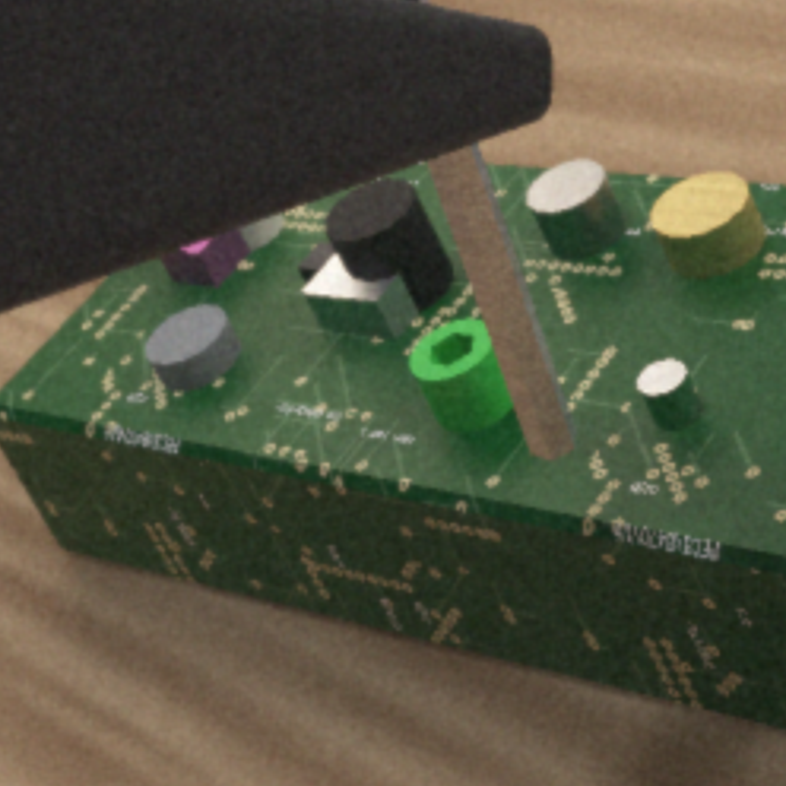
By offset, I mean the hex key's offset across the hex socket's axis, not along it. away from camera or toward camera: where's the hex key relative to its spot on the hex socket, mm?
toward camera, 17.7 mm
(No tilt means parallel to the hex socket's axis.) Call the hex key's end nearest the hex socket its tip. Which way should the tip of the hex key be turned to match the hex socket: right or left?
Right
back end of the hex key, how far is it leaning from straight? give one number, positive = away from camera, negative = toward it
-6°
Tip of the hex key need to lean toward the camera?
Yes
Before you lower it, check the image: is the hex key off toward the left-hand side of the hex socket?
No
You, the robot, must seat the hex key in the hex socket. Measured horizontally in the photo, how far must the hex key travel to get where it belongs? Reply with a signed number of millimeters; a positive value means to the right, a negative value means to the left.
-3.5 mm
